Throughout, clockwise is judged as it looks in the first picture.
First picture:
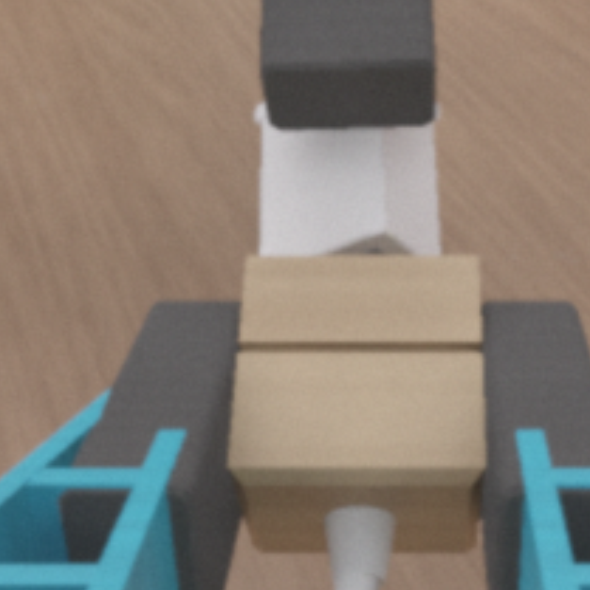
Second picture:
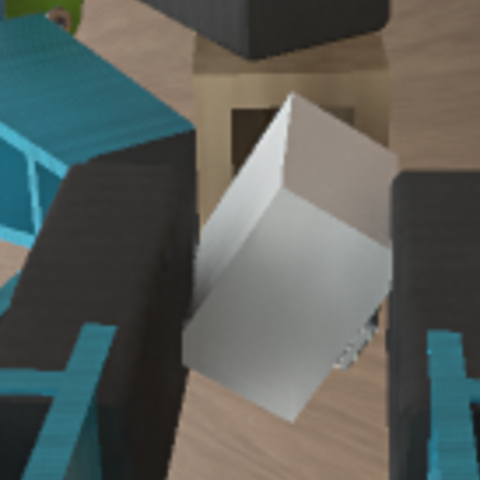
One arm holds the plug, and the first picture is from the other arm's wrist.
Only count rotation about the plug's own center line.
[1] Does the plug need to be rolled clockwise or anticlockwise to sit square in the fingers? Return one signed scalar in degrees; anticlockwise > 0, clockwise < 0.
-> -32
